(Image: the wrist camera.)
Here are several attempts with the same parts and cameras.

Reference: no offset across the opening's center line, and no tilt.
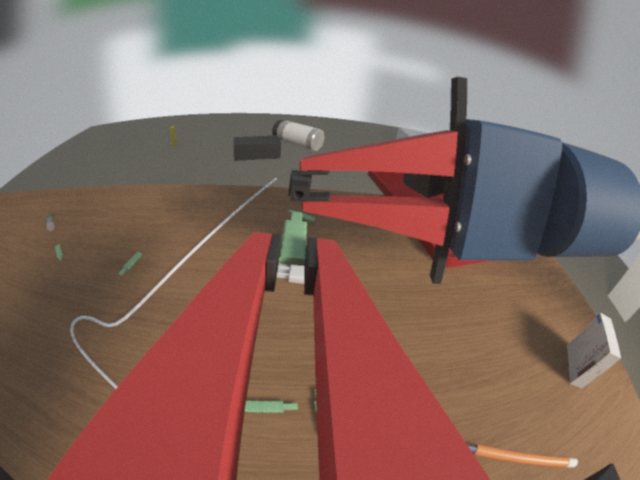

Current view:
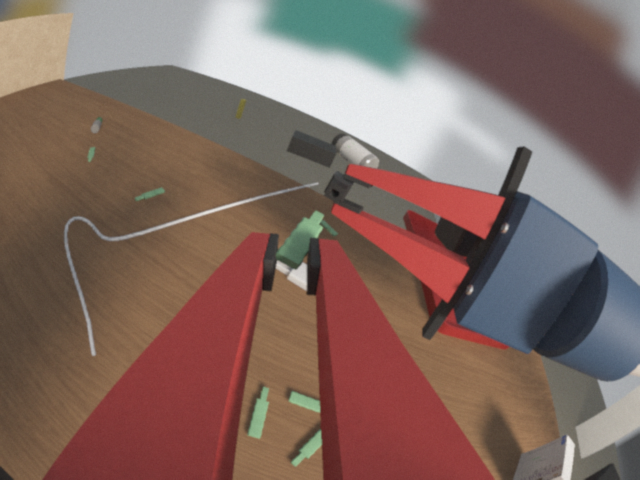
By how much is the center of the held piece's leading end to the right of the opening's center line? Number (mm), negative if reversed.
-2.1
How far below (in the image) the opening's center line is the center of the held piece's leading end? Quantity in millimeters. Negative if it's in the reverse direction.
+3.2
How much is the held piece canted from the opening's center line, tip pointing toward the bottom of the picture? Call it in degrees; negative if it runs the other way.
-7
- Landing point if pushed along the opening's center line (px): (329,199)

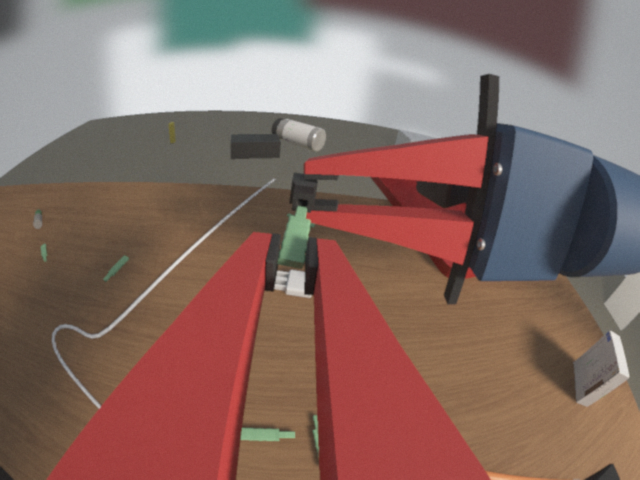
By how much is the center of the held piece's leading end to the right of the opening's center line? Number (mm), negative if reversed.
-0.1
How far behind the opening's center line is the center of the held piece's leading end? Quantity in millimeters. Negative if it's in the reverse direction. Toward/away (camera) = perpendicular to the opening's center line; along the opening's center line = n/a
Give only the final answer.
+1.1
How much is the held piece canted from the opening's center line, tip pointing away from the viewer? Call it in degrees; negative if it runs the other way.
-5
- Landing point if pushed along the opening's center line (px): (302,205)

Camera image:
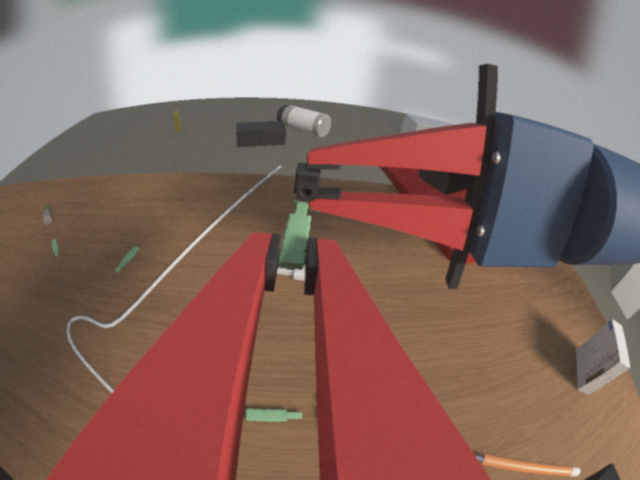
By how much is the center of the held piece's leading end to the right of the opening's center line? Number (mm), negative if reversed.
-0.9
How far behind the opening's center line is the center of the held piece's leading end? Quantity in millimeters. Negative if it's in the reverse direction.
+1.0
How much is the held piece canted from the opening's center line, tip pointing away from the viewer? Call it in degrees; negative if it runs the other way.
-7
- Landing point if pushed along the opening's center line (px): (303,194)
